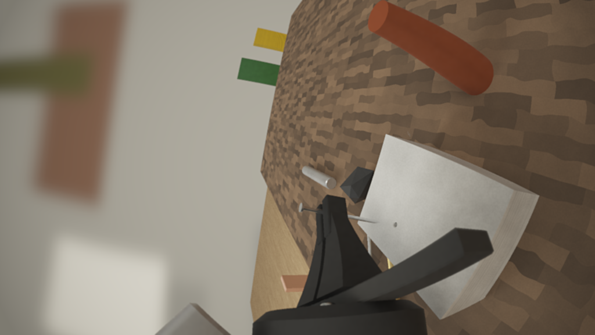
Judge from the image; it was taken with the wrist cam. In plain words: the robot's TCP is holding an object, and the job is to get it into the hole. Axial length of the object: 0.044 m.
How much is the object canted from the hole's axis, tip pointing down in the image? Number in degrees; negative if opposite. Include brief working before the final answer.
Tip at [379, 222]
30 mm back along its center line: [328, 213]
If it were straight, that would be at [329, 220]
The difference has a component of 7.4 px up in the image
At about 2.1 px/mm, that's 7.4 / 2.1 = 3.5 mm
Its rear end leans asin(3.5 / 30) = 7° that way, so its tip points down in the image
Answer: 7
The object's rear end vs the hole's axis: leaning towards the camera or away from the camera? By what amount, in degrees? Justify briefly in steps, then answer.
Tip at [379, 222]
30 mm back along its center line: [328, 213]
If it were straight, that would be at [329, 220]
The difference has a component of 1.1 px away from the camera
At about 0.93 px/mm, that's 1.1 / 0.93 = 1.2 mm
Its rear end leans asin(1.2 / 30) = 2° that way, so its tip points towards the camera
Answer: away, 2°
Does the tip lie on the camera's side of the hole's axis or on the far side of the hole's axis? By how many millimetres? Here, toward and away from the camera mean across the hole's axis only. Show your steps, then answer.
Tip at [379, 222], hole at [395, 224]
Gap along the axis ≈ 10.9 mm
Pushed straight in, it lands at [394, 222]
Its miss has a component of 0.7 px away from the camera
Scale that way ≈ 1.18 px/mm
Offset = 0.7 / 1.18 = 0.6 mm
Answer: far side, 0.6 mm
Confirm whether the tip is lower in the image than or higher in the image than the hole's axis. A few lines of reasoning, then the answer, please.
Tip at [379, 222], hole at [395, 224]
Gap along the axis ≈ 10.9 mm
Pushed straight in, it lands at [394, 222]
Its miss has a component of 2.1 px up in the image
Scale that way ≈ 1.8 px/mm
Offset = 2.1 / 1.8 = 1.2 mm
Answer: higher
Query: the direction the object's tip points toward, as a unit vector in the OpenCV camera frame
[0.94, 0.24, 0.23]
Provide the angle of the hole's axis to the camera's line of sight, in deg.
48°
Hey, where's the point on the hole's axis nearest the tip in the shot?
[380, 224]
